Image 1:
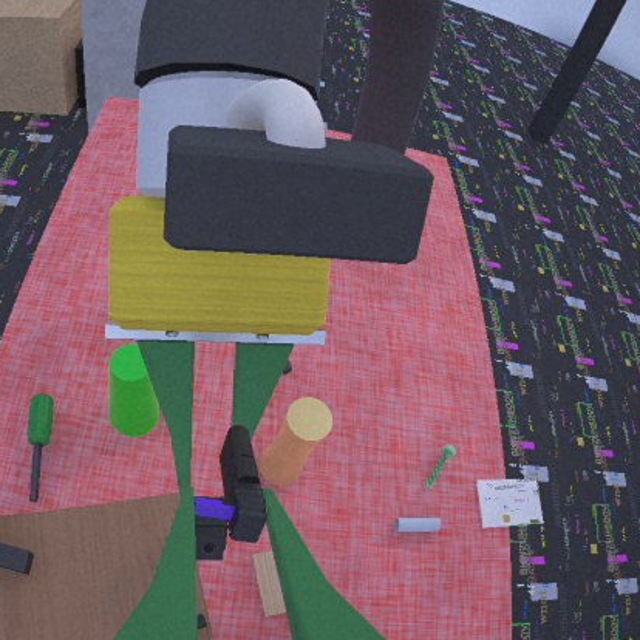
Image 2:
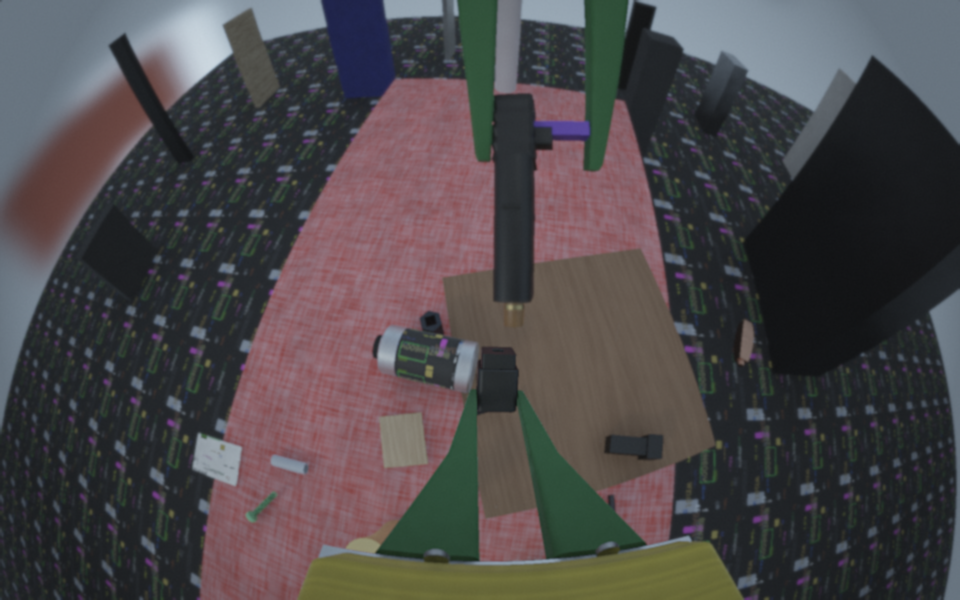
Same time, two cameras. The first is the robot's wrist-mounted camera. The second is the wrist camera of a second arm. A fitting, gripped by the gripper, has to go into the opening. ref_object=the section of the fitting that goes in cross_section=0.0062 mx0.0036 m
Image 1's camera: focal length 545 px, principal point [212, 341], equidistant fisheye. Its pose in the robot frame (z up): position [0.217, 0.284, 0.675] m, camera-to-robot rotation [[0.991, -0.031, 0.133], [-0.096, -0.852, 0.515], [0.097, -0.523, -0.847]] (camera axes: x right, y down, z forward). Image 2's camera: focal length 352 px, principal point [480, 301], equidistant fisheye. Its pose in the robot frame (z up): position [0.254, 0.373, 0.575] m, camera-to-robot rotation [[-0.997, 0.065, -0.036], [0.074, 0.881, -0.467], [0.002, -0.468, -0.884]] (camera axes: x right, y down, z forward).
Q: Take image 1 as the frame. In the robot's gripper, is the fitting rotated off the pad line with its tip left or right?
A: Left
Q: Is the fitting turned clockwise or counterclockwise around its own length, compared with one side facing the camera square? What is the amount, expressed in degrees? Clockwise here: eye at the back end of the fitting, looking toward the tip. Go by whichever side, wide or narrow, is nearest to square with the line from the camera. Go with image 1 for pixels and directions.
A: Can't tell exactly from this view: probably between 31.0° clockwise and 6.0° counterclockwise. A closer look or another angle would help.
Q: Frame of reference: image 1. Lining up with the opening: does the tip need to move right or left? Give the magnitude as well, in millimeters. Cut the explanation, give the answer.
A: 11 mm left
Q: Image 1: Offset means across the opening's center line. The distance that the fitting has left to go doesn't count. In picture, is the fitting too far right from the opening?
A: Yes
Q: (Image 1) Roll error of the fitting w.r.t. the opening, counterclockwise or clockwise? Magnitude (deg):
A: Can't tell exactly from this view: somewhere between 46.0° clockwise and 8.0° clockwise. A closer look or another angle would help.
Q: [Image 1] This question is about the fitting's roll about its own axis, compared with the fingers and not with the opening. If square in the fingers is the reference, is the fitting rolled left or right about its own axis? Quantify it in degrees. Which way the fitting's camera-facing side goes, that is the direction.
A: Can't tell exactly from this view: probably between 14.0° left and 24.0° right. I'd look again from closer, or from another side.
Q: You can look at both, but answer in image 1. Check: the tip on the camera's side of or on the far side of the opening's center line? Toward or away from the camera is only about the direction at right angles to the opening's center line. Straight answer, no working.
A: Camera's side
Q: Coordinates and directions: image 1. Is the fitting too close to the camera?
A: Yes.
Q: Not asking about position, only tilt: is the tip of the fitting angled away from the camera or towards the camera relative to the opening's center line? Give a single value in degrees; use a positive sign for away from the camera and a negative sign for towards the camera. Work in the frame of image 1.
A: +3.3
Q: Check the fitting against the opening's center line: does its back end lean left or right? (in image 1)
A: Right
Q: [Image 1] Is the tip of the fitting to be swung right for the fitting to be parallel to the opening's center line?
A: Yes
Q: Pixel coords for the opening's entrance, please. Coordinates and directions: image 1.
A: [208, 548]
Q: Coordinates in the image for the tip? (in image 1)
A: [232, 436]
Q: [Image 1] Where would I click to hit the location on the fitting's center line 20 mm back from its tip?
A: [239, 474]
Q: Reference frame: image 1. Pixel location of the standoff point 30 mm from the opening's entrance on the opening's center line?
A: [210, 603]
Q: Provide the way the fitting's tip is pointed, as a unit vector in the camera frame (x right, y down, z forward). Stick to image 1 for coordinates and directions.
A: [-0.07, -0.40, 0.92]
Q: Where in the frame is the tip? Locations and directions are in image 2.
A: [514, 324]
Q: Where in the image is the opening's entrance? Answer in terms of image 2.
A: [498, 350]
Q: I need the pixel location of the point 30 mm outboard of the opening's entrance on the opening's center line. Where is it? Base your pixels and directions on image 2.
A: [501, 277]
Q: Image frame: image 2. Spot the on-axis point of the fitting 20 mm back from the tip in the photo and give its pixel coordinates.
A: [515, 217]
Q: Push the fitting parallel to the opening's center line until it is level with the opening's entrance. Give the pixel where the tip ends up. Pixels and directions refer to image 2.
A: [507, 425]
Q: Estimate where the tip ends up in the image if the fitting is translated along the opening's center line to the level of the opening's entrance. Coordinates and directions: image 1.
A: [228, 401]
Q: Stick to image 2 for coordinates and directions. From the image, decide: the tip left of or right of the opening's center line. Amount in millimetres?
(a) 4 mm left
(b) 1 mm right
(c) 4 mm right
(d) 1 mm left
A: c
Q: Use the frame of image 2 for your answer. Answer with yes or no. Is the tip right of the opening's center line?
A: Yes
